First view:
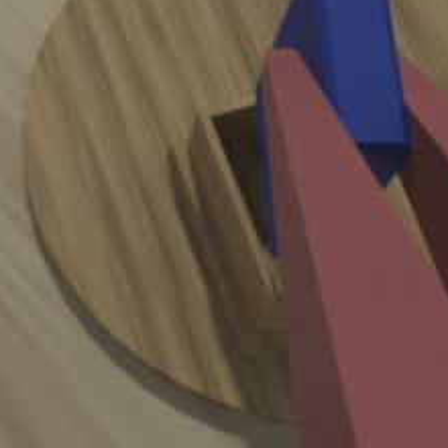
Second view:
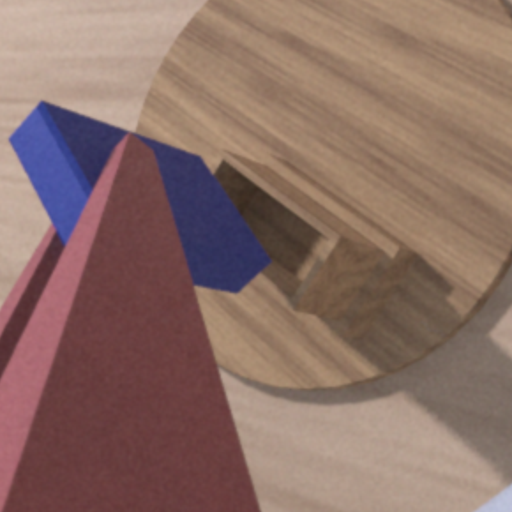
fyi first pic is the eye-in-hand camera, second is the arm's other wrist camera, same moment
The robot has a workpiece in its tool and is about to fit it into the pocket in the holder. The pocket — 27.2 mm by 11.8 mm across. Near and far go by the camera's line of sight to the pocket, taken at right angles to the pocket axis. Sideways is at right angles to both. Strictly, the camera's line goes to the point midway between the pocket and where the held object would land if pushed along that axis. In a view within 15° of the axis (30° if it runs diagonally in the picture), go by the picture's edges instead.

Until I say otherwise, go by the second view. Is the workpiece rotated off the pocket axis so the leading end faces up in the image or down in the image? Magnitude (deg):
1° up
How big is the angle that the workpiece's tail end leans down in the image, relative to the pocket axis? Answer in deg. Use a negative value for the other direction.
1
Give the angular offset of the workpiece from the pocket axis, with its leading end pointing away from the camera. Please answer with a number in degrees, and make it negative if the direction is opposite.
2
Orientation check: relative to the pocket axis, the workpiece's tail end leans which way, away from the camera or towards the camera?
towards
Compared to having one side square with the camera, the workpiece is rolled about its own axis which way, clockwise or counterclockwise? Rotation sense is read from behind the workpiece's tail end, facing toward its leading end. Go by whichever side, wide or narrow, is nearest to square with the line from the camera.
clockwise
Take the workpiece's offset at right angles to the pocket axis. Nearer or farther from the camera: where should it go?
farther
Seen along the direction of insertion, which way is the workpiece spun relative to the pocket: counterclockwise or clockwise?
It's spun clockwise.
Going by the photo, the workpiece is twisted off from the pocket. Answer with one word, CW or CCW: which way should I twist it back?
CCW
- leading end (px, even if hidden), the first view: [291, 173]
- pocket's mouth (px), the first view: [281, 190]
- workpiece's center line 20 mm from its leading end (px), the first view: [321, 117]
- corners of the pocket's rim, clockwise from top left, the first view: [209, 116], [283, 95], [359, 269], [279, 293]
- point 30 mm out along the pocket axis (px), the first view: [323, 103]
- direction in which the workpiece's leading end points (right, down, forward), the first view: [0.00, 0.49, 0.87]
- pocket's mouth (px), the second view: [255, 225]
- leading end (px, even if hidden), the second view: [221, 223]
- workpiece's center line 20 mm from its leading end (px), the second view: [145, 202]
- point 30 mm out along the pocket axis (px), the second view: [143, 191]
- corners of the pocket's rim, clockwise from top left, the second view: [222, 158], [329, 239], [291, 298], [190, 213]
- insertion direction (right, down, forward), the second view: [0.67, 0.23, 0.71]
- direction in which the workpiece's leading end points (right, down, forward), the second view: [0.65, 0.22, 0.72]
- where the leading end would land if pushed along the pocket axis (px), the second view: [257, 234]
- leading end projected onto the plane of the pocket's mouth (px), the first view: [278, 199]
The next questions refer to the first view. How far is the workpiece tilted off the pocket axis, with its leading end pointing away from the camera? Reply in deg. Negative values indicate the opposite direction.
1
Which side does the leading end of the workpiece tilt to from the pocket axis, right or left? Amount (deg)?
1° left
